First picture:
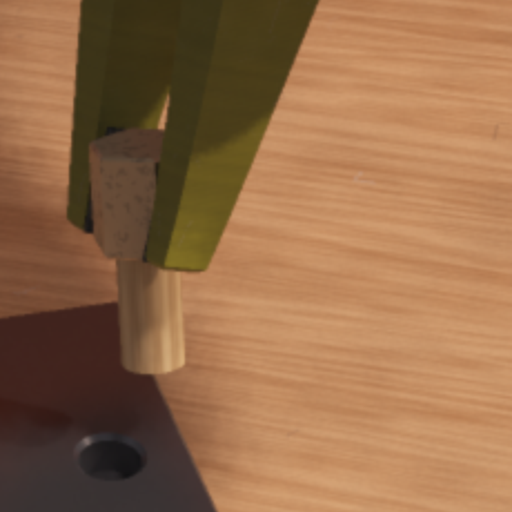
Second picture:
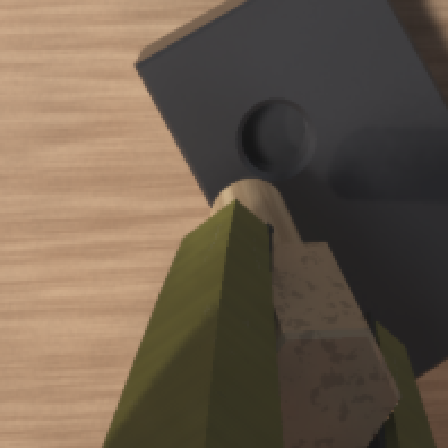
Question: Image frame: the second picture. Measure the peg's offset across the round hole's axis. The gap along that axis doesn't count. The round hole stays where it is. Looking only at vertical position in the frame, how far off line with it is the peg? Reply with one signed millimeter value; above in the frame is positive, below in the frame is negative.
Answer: -6.5 mm

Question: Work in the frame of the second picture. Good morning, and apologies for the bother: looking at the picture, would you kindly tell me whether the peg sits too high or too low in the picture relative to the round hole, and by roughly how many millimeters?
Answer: Too low, by 6.5 mm

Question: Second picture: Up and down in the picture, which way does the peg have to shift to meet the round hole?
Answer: Up

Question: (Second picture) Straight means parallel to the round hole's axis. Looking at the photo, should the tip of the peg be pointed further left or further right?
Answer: It should be pointed further right.

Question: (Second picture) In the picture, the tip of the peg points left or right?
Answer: left

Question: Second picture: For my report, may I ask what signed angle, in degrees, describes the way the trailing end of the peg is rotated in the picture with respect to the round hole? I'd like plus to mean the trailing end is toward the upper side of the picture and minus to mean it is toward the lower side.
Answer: -14°

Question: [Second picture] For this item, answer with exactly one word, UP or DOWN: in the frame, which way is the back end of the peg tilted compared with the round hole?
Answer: DOWN

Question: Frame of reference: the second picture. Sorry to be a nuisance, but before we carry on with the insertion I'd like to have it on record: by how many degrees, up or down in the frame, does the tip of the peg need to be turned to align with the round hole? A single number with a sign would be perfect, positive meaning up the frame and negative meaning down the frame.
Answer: -14°

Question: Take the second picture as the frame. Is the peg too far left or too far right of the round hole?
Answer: left

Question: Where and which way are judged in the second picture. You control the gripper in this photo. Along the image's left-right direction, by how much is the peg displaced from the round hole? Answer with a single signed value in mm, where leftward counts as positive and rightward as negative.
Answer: +4.8 mm
